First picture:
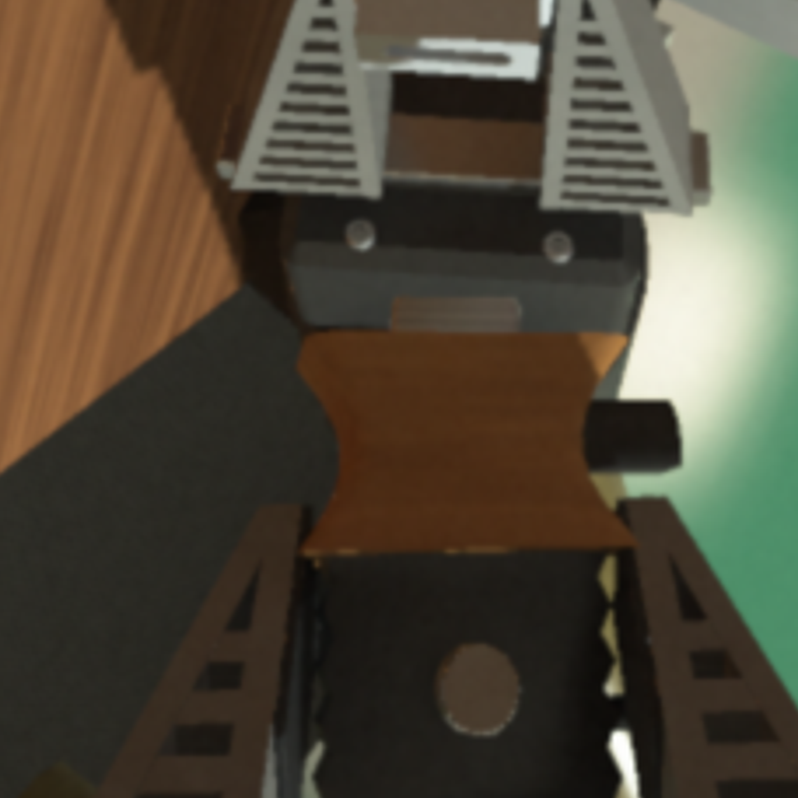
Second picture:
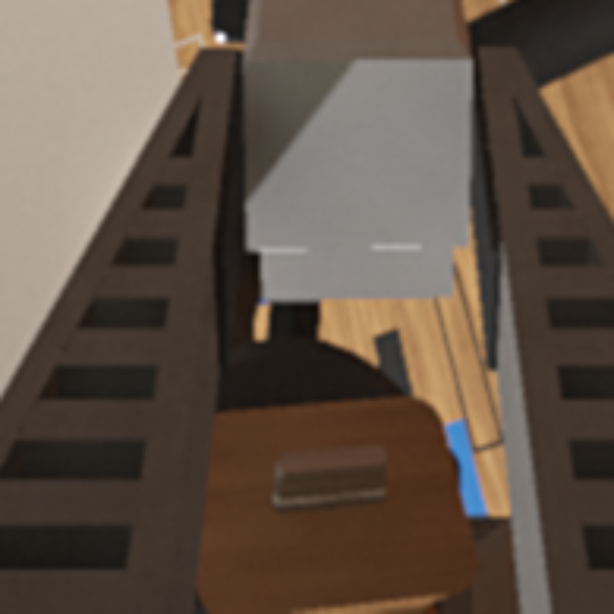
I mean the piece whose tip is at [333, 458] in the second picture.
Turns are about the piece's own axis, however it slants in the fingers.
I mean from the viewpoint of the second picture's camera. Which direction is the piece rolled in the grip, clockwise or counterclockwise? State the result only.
counterclockwise

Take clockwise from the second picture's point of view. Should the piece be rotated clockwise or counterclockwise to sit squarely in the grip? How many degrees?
9° clockwise

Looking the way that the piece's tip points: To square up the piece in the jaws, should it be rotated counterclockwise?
yes

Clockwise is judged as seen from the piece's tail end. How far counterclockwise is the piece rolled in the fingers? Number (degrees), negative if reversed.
-9
